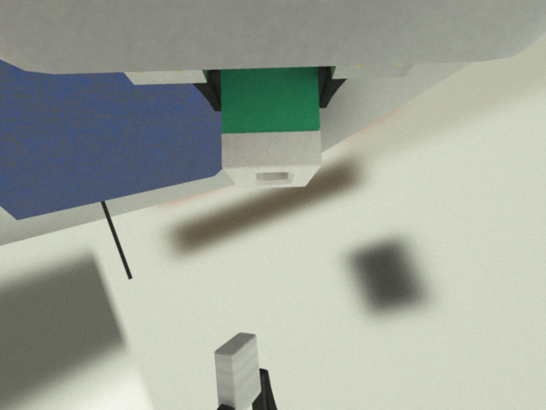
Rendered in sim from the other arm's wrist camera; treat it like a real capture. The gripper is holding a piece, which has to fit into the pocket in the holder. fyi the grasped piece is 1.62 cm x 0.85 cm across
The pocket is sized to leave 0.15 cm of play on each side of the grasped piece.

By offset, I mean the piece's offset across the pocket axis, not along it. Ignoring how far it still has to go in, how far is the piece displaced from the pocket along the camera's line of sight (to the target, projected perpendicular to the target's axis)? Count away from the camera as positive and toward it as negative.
+10 mm

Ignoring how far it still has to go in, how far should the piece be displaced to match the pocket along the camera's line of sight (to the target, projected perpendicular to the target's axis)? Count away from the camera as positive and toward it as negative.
-10 mm

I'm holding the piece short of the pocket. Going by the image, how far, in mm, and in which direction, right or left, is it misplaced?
14 mm, left

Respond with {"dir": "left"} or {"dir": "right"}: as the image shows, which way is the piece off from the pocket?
{"dir": "left"}

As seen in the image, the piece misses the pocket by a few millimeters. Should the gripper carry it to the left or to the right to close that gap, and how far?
To the right, 14 mm

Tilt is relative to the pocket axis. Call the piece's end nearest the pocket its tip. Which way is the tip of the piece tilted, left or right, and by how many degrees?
Left, 4 degrees

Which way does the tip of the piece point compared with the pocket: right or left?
Left

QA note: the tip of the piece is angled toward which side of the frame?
Left
